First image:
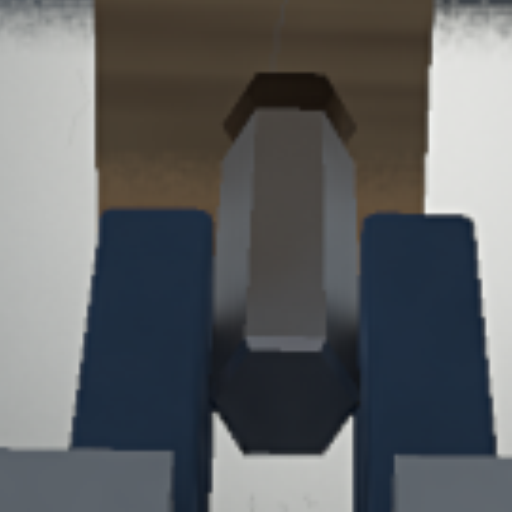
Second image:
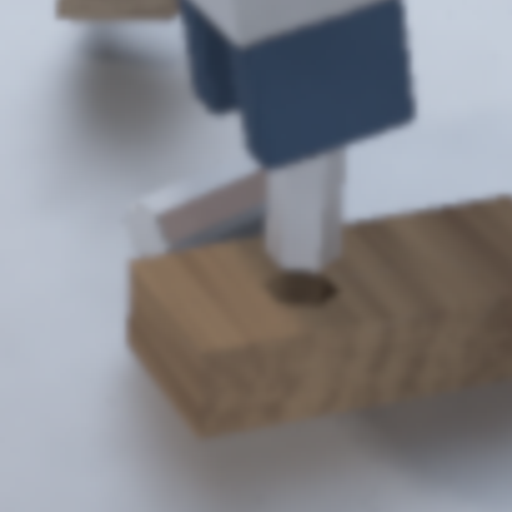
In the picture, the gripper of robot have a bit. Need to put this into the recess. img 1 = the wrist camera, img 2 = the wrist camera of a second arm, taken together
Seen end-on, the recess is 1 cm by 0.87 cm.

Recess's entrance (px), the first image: [289, 126]
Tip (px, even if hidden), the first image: [288, 157]
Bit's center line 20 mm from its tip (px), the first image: [285, 307]
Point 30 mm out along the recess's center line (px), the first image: [286, 352]
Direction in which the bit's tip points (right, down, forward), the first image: [0.00, -0.34, 0.94]
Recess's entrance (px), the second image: [301, 288]
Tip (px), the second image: [302, 256]
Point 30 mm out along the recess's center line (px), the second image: [314, 79]
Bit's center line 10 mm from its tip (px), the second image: [306, 188]
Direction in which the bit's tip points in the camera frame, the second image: [0.02, 0.87, 0.49]
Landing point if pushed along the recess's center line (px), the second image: [300, 288]
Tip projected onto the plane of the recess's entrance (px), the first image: [288, 127]
